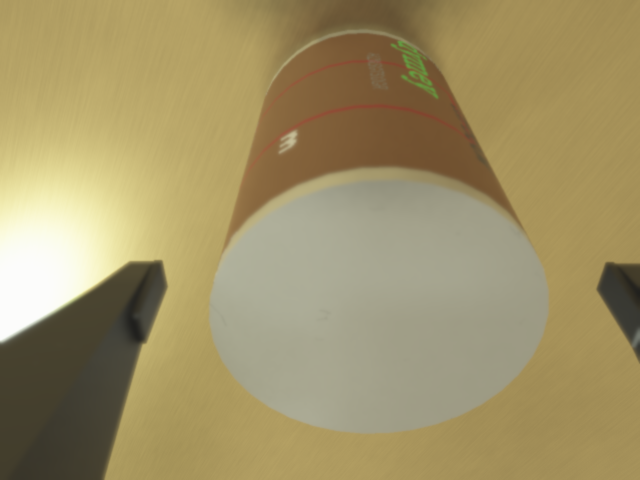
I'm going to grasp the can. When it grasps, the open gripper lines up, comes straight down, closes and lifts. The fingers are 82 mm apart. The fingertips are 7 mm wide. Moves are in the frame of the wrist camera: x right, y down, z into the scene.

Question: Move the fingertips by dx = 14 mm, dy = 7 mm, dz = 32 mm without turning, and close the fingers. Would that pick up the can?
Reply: No.
